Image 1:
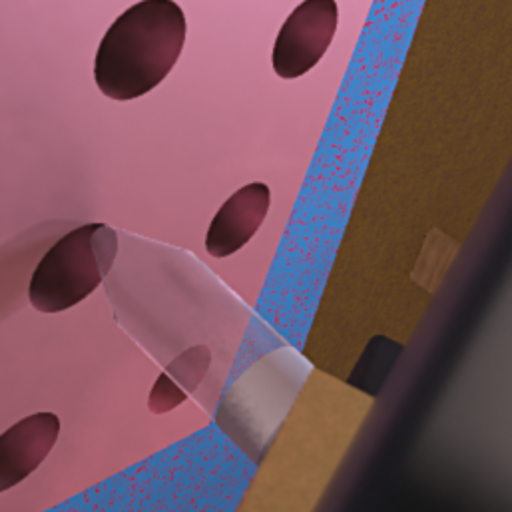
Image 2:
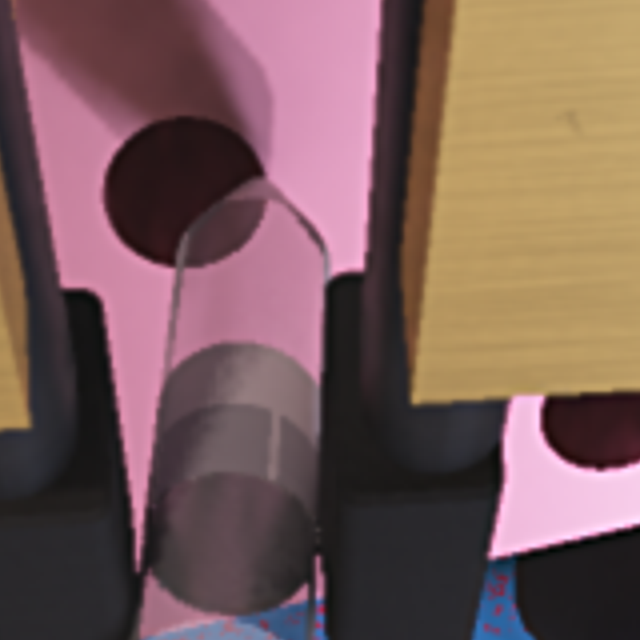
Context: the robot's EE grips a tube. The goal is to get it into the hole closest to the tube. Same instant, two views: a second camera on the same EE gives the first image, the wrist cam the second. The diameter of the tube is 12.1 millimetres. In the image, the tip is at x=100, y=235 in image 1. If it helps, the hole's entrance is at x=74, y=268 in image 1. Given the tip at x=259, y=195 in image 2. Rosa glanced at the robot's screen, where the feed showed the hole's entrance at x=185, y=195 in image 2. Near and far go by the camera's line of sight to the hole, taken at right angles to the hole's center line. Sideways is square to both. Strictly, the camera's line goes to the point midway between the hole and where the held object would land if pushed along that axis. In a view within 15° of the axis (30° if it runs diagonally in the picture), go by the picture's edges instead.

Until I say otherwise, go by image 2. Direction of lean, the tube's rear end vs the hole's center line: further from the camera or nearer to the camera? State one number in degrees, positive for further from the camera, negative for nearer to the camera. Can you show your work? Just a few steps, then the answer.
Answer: If it were straight, the tube would be seen about 32° from end-on
It's seen about 30° from end-on
Its rear end leans 32 - 30 = 2° nearer to the camera, so its tip points further from the camera
Answer: -2
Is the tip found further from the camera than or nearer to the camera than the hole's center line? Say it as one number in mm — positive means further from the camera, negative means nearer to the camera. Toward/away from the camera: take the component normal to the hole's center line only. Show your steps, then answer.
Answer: Image 2: tip at x=259, y=195, hole at x=185, y=195
Image 1: tip at x=100, y=235, hole at x=74, y=268
Let g be the gap along the axis, d the offset away from image 2's camera, and s the offset to the right in image 2
s ≈ 6.0 mm
In image 2 it looks 0.3 mm out along the axis: 0.53 g + 0.85 d - 0.03 s = 0.3
In image 1 it looks -0.4 mm out along the axis: 0.84 g + 0.48 d - 0.26 s = -0.4
Solving: g = 1.6 mm, d = -0.5 mm
Answer: -0.5
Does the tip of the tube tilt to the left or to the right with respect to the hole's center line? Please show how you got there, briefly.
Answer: Tip at x=259, y=195
50 mm back along its center line: x=225, y=604
If it were straight, that would be at x=293, y=623
The difference has a component of 67.4 px to the left
At about 15.07 px/mm, that's 67.4 / 15.07 = 4.5 mm
Its rear end leans asin(4.5 / 50) = 5° that way, so its tip points to the right
Answer: Right
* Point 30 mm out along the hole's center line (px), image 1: x=247, y=404
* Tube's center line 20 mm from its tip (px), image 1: x=205, y=336
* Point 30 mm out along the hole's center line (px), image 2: x=195, y=430
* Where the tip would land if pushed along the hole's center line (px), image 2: x=258, y=182
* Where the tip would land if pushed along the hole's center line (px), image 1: x=91, y=227
